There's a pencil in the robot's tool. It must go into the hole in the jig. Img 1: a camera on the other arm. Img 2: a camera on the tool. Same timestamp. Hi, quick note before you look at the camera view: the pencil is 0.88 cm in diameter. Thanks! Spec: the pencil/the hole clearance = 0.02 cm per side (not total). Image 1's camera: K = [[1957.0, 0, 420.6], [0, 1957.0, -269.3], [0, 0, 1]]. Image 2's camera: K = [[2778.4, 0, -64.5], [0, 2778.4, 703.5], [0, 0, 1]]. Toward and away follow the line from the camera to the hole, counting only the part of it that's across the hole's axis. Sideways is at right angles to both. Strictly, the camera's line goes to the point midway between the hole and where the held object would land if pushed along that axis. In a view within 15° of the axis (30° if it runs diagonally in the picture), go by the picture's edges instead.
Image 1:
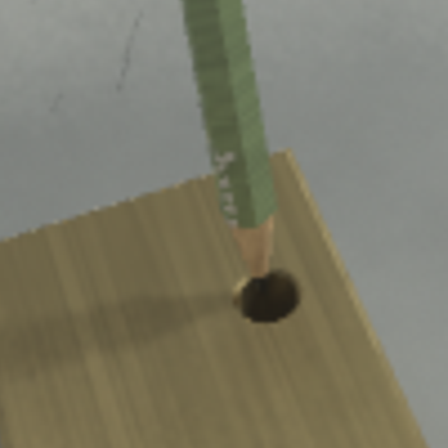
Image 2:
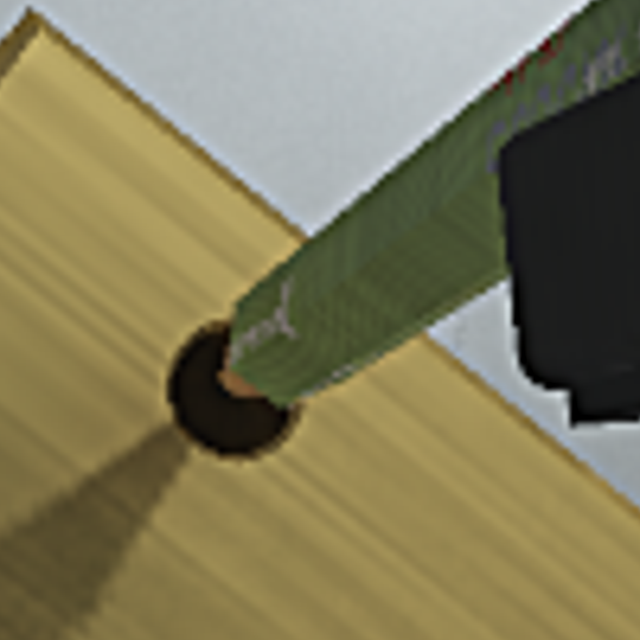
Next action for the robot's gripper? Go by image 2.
Tilt the pencil's tail end 4° toward the bottom of the picture and 3° to the far side, pivoting on its leading end. Shift the pencil 0.7 mm to the far side. Then slide it straight in.
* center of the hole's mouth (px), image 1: [267, 295]
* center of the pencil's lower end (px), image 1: [263, 291]
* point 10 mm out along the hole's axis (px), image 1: [262, 251]
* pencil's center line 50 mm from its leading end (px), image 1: [217, 36]
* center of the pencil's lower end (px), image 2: [225, 387]
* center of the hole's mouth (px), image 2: [236, 390]
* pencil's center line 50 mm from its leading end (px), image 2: [444, 228]
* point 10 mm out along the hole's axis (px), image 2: [282, 371]
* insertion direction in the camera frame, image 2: [-0.21, 0.02, 0.98]
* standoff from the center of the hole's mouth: 0.2 mm
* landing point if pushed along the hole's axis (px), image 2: [224, 388]
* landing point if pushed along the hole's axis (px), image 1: [263, 292]

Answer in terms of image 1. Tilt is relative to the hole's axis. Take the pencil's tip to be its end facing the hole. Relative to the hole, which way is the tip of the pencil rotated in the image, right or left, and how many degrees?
Right, 2 degrees

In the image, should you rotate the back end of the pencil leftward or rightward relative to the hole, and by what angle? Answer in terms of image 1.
Rightward, 2°
